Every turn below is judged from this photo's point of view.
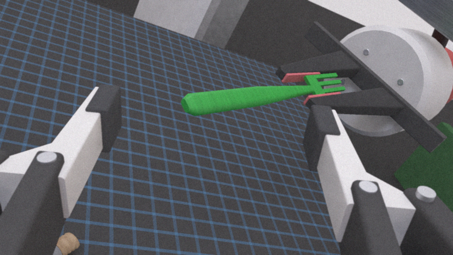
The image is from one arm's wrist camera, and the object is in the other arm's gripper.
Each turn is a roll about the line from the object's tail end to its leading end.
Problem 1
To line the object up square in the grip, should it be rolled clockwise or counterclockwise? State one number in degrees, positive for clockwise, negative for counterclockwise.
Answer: -16
